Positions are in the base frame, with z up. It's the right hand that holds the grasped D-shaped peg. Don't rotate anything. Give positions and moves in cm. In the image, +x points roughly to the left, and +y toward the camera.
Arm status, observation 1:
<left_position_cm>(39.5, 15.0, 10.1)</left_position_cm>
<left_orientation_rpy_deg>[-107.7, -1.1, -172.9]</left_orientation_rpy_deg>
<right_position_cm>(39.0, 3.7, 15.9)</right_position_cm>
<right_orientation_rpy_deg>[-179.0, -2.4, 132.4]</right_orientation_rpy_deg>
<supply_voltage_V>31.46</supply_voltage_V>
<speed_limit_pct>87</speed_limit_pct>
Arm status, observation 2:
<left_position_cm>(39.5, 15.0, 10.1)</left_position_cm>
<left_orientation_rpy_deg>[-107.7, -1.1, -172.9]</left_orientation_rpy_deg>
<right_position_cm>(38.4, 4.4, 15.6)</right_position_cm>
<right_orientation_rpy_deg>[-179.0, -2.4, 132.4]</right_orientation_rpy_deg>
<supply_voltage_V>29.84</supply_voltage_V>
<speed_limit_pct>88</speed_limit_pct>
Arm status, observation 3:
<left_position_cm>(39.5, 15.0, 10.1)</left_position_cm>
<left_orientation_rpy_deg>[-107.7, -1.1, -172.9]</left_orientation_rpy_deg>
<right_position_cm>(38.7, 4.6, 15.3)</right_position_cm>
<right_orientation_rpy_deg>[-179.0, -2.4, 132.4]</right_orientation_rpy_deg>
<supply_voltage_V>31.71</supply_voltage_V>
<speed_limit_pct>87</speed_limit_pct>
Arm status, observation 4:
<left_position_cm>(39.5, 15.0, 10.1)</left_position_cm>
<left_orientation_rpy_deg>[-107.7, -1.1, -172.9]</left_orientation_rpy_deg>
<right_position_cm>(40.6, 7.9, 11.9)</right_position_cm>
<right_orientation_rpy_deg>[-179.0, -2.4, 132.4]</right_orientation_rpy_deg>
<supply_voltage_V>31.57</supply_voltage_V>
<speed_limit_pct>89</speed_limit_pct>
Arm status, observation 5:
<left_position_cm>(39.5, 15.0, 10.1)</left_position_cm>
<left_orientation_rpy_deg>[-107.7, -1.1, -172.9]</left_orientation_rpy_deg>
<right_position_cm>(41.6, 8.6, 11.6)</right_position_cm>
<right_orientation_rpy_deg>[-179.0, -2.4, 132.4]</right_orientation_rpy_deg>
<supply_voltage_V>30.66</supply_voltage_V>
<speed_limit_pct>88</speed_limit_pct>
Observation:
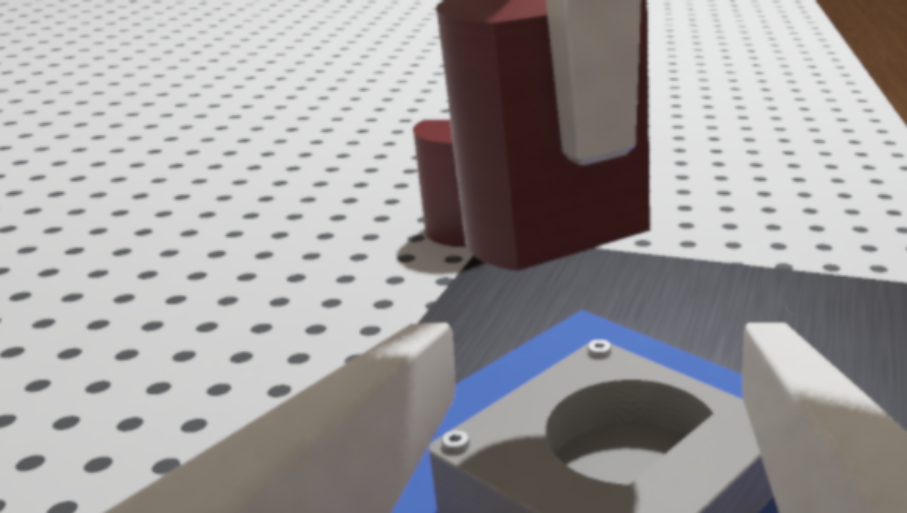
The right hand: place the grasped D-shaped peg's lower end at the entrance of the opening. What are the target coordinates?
(39.7, 9.5, 7.0)
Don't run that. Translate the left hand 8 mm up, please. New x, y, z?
(39.5, 15.0, 10.9)
